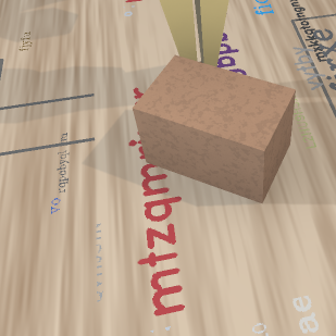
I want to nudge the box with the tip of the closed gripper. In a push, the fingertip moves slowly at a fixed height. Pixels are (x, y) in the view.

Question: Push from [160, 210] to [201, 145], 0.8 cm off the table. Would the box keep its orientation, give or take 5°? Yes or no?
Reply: No
